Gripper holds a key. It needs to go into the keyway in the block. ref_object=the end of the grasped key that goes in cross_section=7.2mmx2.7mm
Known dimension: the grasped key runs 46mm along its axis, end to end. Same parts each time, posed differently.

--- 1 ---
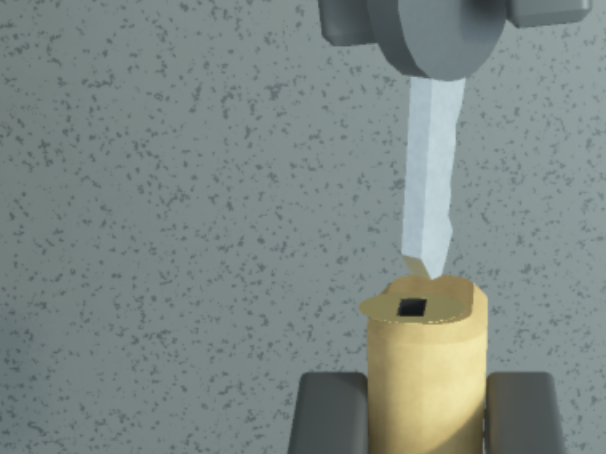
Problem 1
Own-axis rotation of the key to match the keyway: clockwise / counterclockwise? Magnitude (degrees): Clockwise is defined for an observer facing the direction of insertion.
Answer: counterclockwise, 29°
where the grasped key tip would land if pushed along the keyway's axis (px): (426, 323)

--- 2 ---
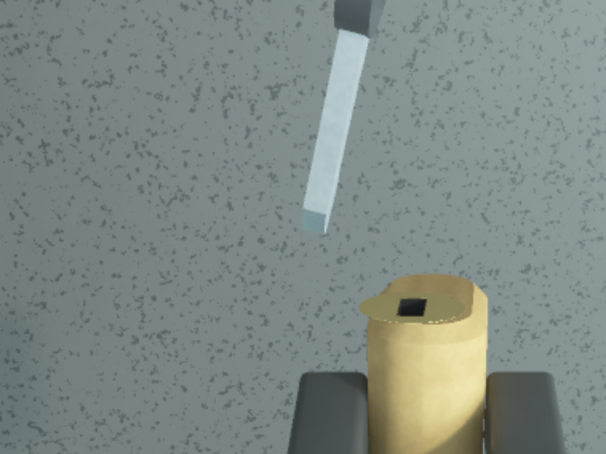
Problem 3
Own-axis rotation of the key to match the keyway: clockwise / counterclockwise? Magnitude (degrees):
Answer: clockwise, 1°
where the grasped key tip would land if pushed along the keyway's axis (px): (316, 319)
